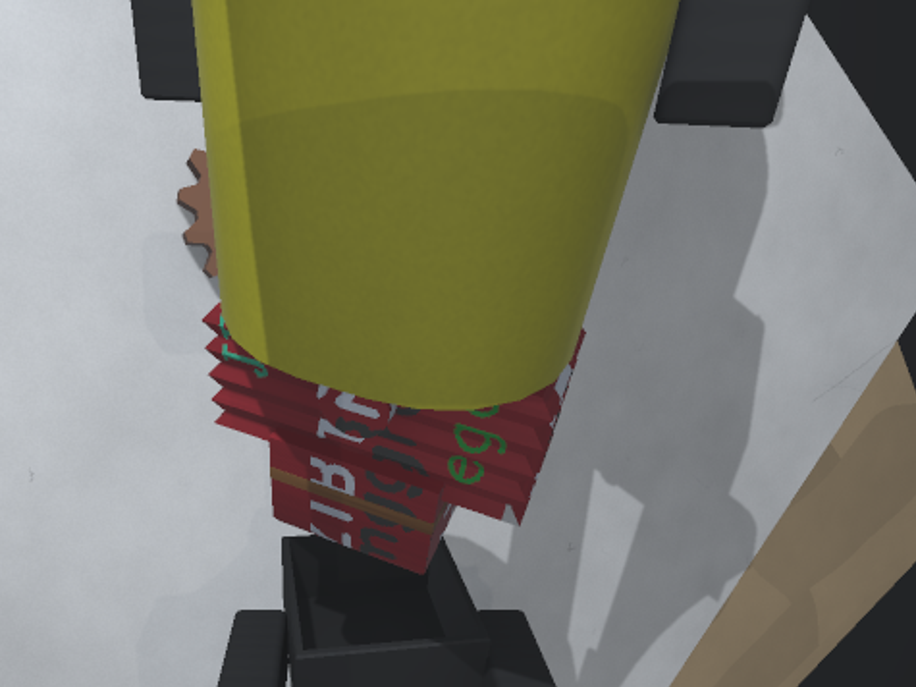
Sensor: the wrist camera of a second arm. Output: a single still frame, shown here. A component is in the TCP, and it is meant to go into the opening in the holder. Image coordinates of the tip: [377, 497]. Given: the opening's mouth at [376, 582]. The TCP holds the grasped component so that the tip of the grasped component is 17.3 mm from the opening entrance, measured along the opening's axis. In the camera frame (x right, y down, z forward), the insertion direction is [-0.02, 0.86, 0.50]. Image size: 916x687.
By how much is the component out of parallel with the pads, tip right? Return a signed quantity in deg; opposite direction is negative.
-6
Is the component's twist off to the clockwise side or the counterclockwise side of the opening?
clockwise
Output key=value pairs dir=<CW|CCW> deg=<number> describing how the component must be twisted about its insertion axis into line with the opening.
dir=CCW deg=33
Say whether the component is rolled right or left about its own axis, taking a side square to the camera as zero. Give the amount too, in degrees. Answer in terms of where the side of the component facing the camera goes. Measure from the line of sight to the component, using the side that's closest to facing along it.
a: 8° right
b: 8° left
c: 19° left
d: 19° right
c
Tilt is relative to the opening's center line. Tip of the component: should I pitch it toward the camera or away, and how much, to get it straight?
Toward, 12°
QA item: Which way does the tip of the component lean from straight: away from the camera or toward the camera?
The tip leans 12° away from the camera.
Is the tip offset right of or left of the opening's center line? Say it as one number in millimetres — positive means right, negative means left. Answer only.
-0.8
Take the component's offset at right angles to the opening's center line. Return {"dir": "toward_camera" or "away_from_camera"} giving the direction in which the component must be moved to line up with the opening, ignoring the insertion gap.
{"dir": "toward_camera"}
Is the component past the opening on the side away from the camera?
Yes
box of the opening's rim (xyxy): [288, 529, 480, 650]
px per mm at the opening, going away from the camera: 3.4
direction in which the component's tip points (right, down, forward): [-0.03, 0.74, 0.67]
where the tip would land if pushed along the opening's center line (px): [373, 570]
